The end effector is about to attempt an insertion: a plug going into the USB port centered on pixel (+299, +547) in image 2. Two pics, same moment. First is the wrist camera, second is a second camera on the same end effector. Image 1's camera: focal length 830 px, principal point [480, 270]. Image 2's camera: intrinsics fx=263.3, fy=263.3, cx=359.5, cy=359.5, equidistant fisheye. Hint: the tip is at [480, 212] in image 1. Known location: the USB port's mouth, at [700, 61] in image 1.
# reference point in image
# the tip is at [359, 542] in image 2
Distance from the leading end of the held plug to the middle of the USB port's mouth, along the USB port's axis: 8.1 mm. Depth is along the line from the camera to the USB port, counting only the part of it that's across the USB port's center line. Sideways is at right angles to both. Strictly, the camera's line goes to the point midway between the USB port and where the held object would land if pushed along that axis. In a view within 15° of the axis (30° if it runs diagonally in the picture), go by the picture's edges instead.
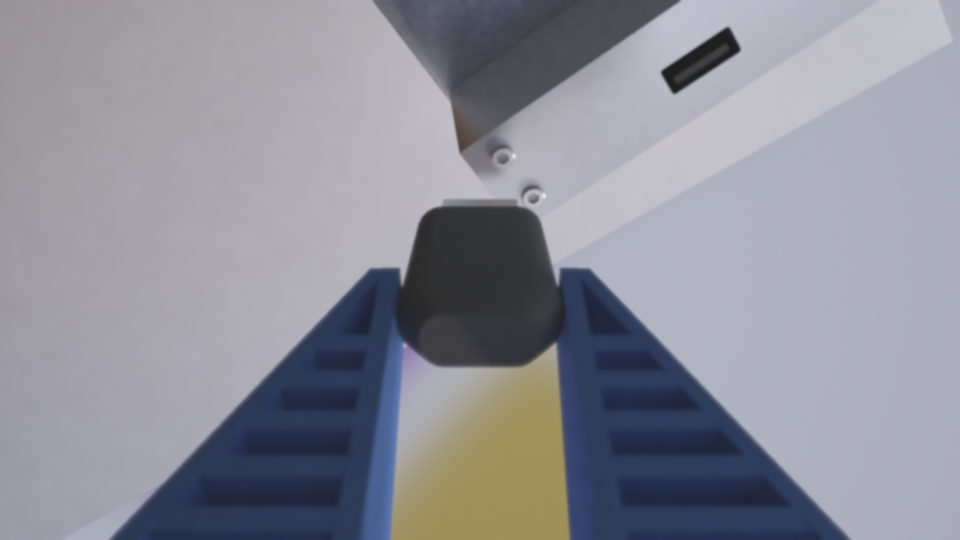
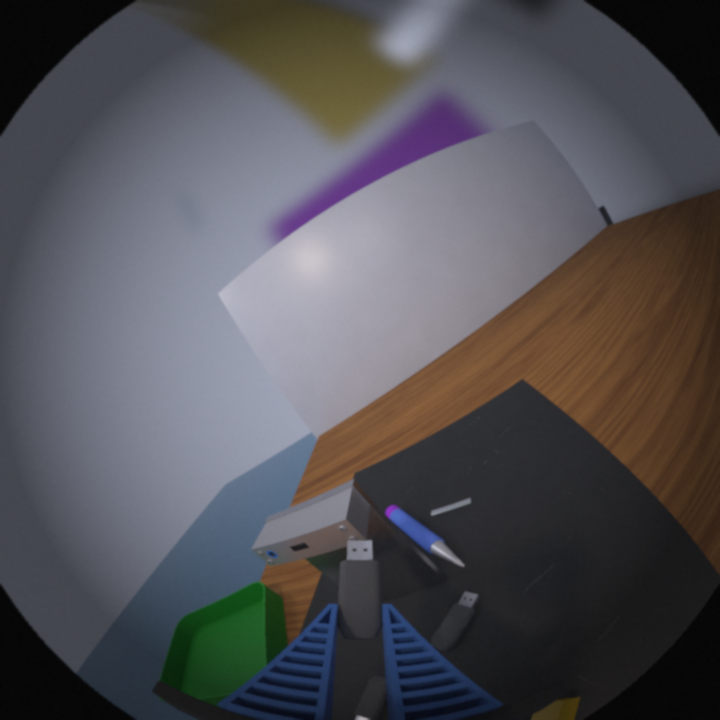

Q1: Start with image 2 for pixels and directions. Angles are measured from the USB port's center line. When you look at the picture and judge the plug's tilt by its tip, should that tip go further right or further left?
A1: The tip should go further right.

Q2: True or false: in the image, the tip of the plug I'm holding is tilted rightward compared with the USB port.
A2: False

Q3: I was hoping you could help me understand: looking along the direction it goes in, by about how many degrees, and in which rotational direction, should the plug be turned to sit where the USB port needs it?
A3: 35° counterclockwise

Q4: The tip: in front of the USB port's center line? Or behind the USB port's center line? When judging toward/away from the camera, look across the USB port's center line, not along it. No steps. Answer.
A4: In front

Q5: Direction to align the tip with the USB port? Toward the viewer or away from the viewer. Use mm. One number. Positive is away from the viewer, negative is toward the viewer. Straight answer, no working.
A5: 28.6

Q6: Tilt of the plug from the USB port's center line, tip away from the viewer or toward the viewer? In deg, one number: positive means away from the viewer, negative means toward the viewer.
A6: -12

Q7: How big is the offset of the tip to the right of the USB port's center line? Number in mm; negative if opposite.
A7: 30.7

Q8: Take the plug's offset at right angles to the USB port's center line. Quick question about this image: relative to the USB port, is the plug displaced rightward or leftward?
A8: It's displaced rightward.
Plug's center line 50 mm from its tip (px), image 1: [480, 337]
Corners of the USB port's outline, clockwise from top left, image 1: [659, 71], [728, 24], [742, 50], [673, 95]
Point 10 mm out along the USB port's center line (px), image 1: [721, 82]
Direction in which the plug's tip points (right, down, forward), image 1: [0.00, -0.33, 0.94]
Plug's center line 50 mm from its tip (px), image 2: [359, 636]
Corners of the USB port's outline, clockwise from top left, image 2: [289, 546], [304, 542], [310, 547], [294, 551]
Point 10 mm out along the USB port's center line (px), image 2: [294, 559]
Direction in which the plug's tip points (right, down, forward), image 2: [0.00, -0.39, 0.92]
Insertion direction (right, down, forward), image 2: [0.09, -0.17, 0.98]
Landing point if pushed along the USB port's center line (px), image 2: [361, 531]
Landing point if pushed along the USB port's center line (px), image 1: [475, 189]

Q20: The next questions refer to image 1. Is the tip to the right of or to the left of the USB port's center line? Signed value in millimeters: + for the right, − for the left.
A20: -41.9

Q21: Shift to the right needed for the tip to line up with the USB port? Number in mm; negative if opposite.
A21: 41.9
